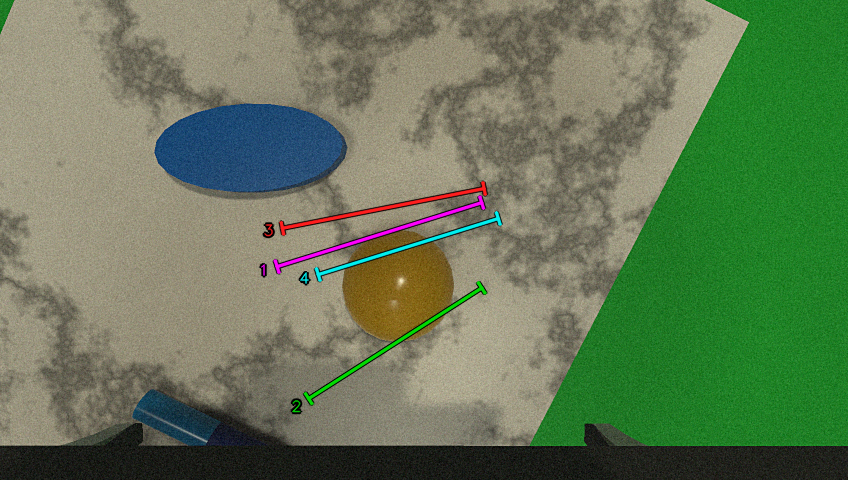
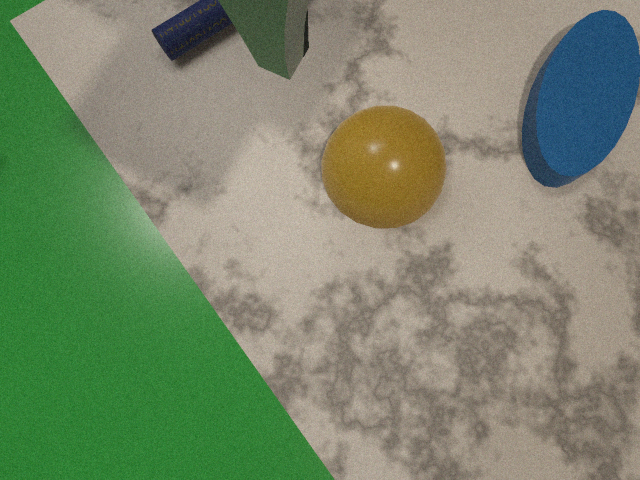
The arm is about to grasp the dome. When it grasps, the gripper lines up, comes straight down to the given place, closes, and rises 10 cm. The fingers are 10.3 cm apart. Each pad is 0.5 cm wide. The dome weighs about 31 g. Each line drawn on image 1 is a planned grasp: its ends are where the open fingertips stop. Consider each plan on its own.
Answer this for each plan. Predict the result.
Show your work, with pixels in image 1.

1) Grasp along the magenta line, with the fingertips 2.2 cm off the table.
Open fingertips: [277, 266] and [481, 202]
Way in: clear.
Between the pads: nothing. They close 0.7 cm to the side of it.
Answer: The fingers miss it, and close on air.

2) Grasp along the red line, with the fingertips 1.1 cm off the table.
Open fingertips: [282, 228] and [484, 188]
Way in: clear.
Between the pads: nothing. They close 1.2 cm to the side of it.
Answer: The fingers miss it, and close on air.
